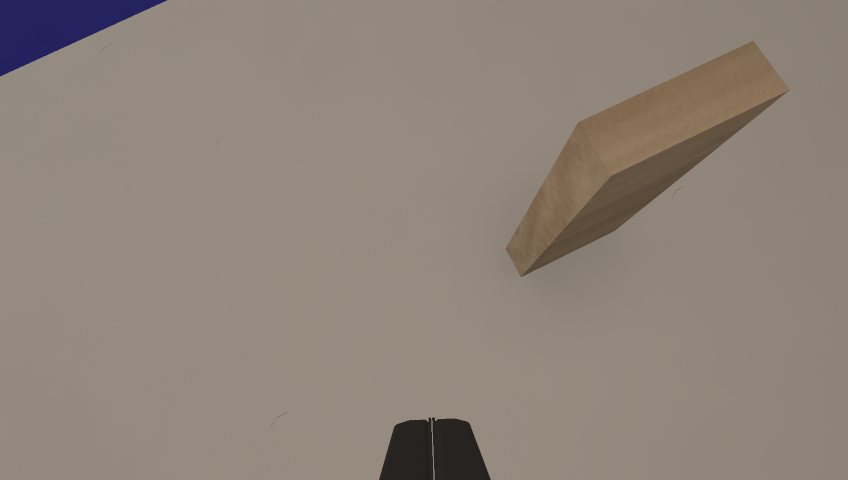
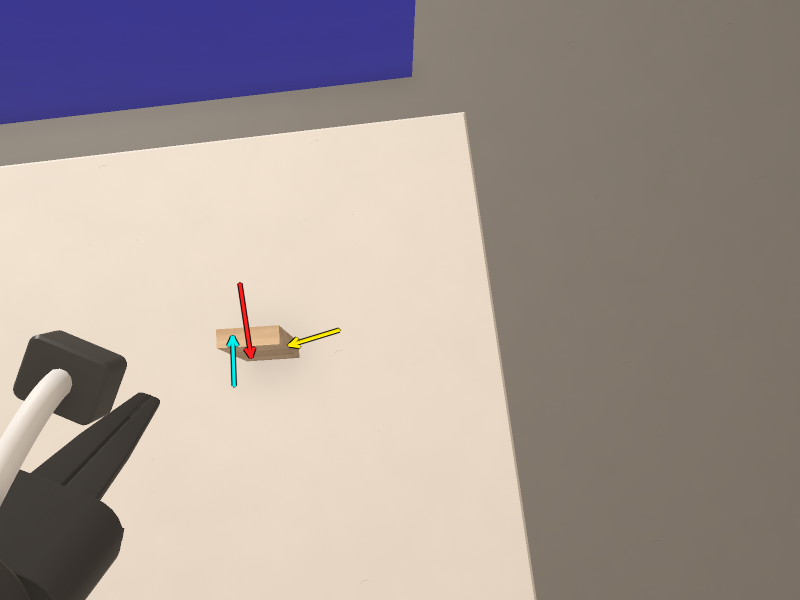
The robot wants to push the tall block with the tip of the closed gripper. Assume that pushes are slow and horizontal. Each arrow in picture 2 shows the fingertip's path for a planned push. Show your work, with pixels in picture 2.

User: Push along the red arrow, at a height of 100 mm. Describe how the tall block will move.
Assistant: Center of mass: (261, 344)
Path: (239, 284) to (250, 356)
The push is 100 mm up, and the edge of the base is 6 mm past the center of mass.
Tipping takes table friction over about 0.1, and most tables have more.
Answer: It starts to tip over.
